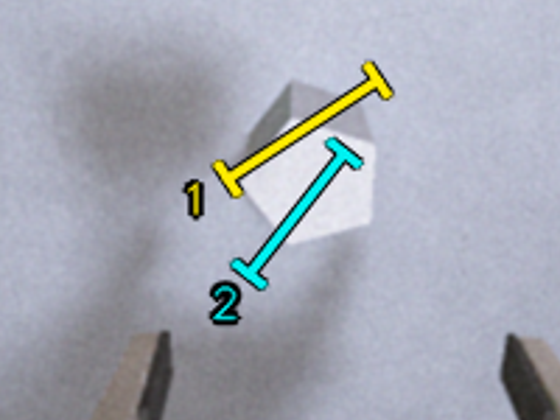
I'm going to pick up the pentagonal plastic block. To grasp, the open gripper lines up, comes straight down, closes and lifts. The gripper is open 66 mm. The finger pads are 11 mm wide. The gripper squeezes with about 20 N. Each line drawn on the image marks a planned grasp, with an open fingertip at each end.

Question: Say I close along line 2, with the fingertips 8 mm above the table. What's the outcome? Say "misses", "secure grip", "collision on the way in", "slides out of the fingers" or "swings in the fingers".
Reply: collision on the way in
